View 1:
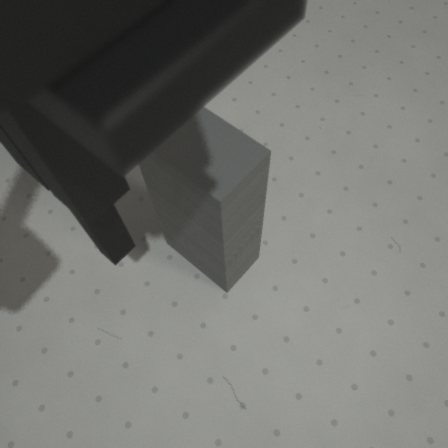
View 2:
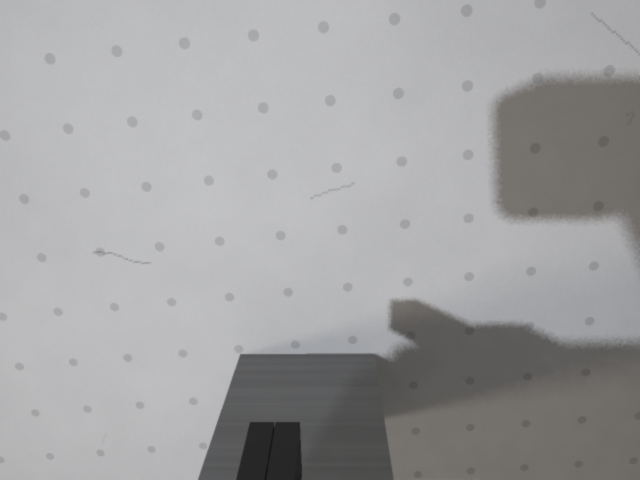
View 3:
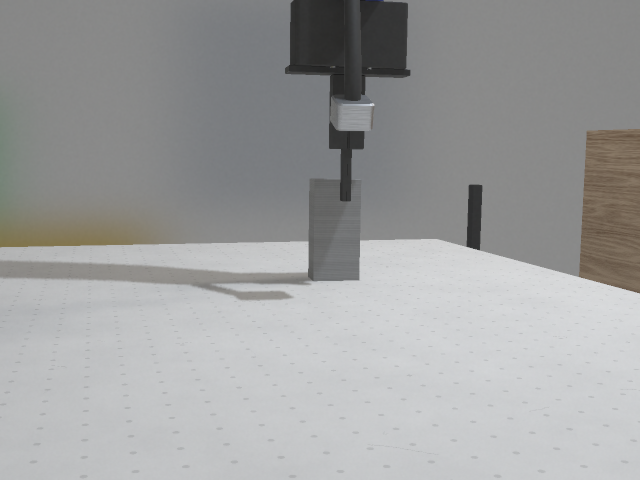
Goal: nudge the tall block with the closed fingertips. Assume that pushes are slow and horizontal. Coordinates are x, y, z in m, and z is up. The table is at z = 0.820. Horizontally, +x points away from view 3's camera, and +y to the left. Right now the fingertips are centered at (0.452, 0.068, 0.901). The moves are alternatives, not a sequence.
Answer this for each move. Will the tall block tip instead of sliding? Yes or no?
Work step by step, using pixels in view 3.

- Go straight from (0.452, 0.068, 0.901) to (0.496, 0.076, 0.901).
Center of mass: (334, 229)
Path: (345, 201) to (334, 198)
The push is 0.081 m up, and the edge of the base is 0.014 m past the center of mass.
Tipping takes table friction over about 0.2, and most tables have more.
Answer: Yes

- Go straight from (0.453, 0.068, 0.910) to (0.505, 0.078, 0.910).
Center of mass: (334, 229)
Path: (345, 191) to (333, 188)
The push is 0.090 m up, and the edge of the base is 0.014 m past the center of mass.
Tipping takes table friction over about 0.2, and most tables have more.
Answer: Yes
